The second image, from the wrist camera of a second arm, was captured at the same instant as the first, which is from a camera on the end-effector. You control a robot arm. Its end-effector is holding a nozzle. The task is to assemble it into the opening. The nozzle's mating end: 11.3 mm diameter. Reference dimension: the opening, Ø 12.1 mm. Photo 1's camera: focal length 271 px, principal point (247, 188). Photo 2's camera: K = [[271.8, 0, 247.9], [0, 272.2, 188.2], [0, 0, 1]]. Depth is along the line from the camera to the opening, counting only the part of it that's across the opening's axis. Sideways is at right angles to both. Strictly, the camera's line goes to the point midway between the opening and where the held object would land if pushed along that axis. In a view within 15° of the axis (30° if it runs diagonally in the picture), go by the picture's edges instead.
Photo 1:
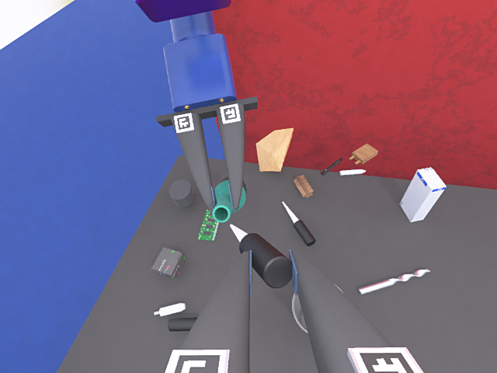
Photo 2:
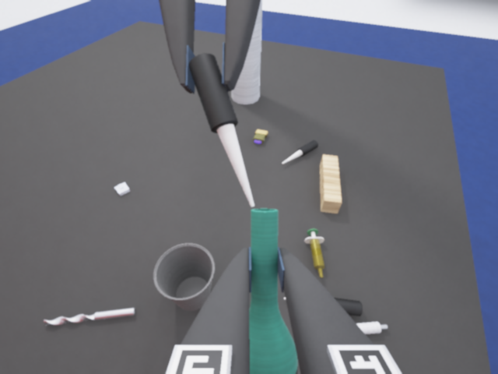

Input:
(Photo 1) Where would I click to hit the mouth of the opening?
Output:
(221, 214)
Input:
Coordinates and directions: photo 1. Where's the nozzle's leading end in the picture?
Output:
(231, 225)
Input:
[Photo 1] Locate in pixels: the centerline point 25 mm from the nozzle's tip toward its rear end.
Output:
(239, 233)
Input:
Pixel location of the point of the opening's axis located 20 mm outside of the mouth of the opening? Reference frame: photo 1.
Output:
(218, 219)
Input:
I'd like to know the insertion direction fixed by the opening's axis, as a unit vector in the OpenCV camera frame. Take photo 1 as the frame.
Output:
[0.02, -0.14, 0.99]
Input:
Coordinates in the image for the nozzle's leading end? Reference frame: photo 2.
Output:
(252, 206)
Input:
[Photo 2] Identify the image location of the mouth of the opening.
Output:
(264, 209)
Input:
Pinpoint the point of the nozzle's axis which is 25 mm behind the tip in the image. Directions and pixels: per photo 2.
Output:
(239, 169)
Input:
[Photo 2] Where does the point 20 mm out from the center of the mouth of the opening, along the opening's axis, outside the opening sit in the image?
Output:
(264, 175)
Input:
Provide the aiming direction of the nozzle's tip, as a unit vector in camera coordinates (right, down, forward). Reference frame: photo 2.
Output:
[0.33, 0.94, -0.03]
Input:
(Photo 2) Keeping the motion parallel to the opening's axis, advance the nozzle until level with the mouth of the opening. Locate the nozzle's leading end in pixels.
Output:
(252, 207)
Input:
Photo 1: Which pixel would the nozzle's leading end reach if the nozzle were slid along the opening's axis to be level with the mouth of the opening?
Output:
(231, 225)
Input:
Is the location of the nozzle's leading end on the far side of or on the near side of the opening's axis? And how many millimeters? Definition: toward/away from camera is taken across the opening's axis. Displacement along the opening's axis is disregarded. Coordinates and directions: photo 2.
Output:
11 mm to the far side
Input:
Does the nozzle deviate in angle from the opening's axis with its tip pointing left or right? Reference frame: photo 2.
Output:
right
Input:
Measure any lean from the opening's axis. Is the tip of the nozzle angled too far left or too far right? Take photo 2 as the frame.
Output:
Too far right
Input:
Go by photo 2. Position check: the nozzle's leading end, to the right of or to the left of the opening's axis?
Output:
left
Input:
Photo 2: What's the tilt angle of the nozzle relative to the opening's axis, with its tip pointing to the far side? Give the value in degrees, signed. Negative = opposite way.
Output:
-3
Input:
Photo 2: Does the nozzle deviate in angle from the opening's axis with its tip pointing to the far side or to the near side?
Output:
near side
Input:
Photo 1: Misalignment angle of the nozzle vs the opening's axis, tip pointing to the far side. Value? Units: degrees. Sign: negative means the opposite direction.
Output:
7
